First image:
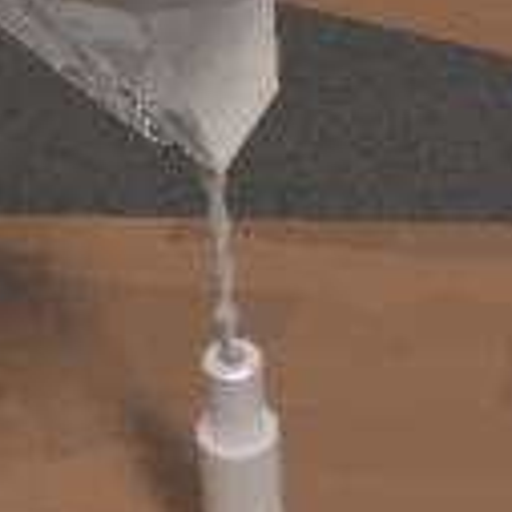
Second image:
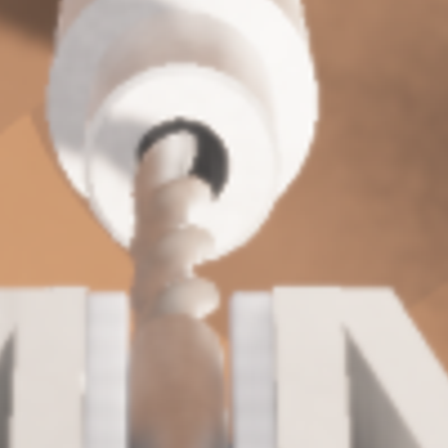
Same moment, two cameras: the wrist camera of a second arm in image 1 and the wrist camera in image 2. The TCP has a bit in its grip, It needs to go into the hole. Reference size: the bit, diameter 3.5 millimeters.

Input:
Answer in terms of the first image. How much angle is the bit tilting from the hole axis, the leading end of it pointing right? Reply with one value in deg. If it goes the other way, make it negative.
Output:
1
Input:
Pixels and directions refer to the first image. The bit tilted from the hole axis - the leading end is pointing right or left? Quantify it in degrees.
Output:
1 deg right
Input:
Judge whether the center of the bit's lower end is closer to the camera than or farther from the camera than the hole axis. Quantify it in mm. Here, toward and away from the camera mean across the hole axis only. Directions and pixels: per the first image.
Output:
0.3 mm farther
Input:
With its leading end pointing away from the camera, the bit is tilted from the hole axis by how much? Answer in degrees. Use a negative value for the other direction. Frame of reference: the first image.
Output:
1
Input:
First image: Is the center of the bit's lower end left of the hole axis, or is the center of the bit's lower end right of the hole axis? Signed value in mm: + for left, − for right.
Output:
0.4
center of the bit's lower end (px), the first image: (229, 354)
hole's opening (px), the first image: (231, 356)
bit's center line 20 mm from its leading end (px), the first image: (219, 253)
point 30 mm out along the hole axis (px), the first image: (219, 197)
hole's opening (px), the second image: (181, 165)
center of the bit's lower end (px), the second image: (170, 166)
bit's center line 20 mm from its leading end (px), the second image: (173, 277)
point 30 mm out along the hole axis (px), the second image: (182, 321)
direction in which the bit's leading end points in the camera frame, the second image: [-0.01, -0.04, 1.00]
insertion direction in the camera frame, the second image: [0.00, -0.01, 1.00]
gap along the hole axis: 0.2 mm
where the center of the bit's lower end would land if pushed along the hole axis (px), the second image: (170, 166)
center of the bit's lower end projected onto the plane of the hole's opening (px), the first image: (229, 355)
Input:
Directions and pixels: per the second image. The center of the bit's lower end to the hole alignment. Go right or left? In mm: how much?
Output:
0.5 mm right
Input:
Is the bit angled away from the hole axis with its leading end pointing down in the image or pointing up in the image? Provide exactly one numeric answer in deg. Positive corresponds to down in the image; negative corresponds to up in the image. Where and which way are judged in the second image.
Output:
-1
